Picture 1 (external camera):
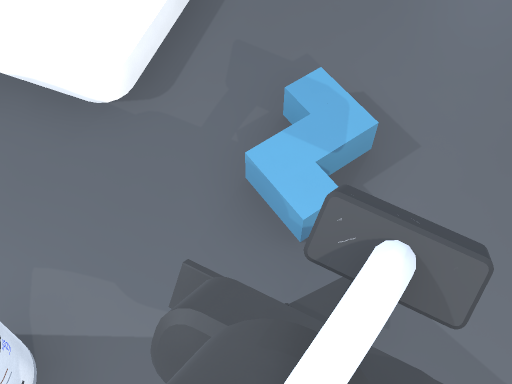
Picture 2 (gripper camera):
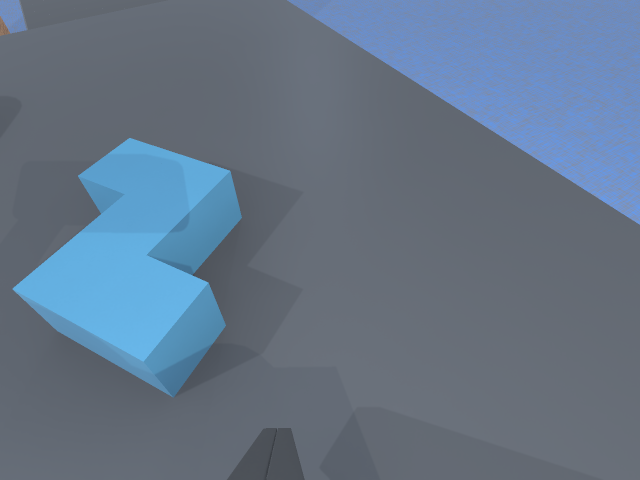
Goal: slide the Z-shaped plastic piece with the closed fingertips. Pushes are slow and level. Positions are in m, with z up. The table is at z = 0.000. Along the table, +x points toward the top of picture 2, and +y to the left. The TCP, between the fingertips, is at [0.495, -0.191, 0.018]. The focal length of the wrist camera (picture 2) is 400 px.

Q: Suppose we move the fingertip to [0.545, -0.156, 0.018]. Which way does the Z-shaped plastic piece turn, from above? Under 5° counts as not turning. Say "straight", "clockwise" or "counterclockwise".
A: straight

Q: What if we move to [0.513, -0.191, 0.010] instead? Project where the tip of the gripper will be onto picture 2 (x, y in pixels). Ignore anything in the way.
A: [285, 392]
